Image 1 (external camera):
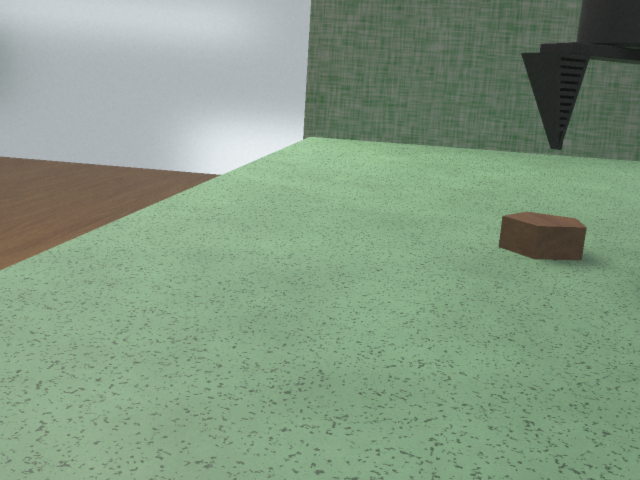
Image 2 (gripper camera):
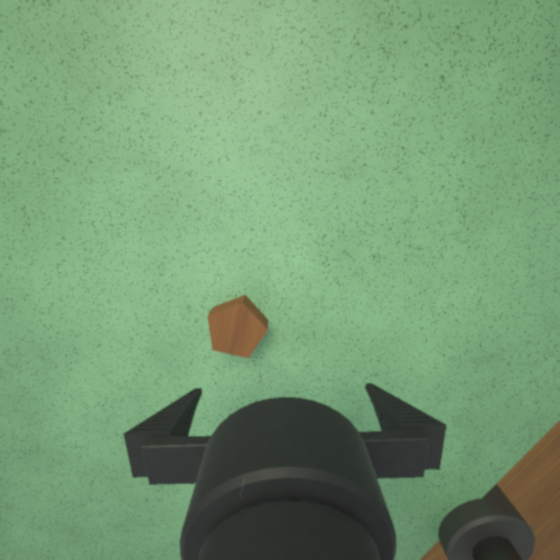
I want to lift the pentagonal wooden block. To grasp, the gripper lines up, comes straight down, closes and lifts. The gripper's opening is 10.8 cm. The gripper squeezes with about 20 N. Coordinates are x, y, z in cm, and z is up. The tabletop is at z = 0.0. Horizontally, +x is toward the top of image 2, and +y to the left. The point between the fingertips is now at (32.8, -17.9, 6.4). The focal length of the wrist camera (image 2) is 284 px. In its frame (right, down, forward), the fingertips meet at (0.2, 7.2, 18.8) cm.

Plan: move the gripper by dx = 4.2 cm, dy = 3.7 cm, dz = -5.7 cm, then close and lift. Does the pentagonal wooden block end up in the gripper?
No.

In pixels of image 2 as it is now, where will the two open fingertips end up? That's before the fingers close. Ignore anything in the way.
(171, 301) and (303, 297)

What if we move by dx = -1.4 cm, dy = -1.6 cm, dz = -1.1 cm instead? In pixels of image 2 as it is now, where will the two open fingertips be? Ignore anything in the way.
(230, 397) and (381, 392)

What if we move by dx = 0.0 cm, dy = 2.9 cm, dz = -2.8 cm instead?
(173, 367) and (316, 363)

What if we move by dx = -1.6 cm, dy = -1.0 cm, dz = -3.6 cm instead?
(227, 378) and (362, 375)

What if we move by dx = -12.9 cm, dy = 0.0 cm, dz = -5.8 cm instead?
(226, 466) and (337, 463)

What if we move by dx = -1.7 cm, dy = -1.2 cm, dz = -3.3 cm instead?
(229, 382) and (366, 378)

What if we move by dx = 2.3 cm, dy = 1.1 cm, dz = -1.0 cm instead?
(186, 351) and (346, 346)

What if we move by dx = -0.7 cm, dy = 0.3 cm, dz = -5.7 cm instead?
(216, 355) and (341, 351)
